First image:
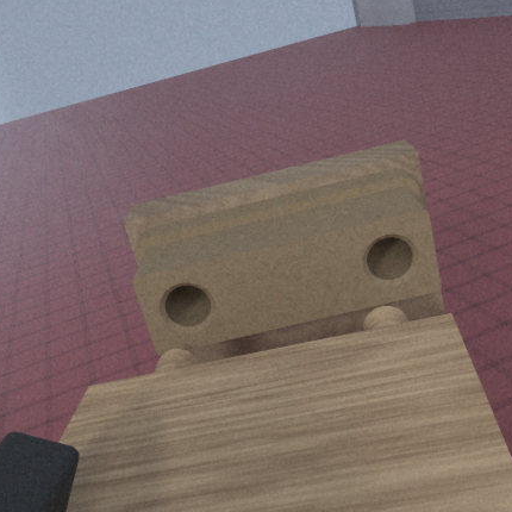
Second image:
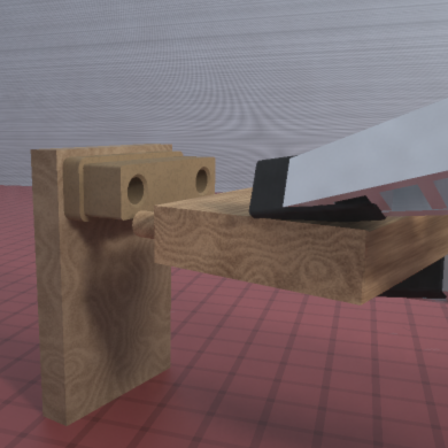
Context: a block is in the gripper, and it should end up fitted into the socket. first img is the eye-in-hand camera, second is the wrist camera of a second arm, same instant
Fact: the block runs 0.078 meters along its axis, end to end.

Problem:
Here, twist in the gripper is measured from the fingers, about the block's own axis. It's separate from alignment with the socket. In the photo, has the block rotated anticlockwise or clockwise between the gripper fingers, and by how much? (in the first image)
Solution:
It has rotated 30° anticlockwise between the fingers.
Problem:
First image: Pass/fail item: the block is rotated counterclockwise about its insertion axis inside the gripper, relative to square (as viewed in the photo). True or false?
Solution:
True
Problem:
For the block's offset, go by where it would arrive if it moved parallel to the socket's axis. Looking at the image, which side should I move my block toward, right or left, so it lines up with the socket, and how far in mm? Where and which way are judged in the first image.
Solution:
Right, 2.8 mm
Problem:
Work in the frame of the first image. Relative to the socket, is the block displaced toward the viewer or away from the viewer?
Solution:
Away from the viewer
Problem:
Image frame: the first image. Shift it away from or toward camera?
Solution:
Toward
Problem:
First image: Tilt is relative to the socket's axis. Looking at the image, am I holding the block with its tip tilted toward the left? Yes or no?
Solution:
No
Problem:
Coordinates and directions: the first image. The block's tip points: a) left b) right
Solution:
b
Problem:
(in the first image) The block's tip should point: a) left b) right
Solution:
a
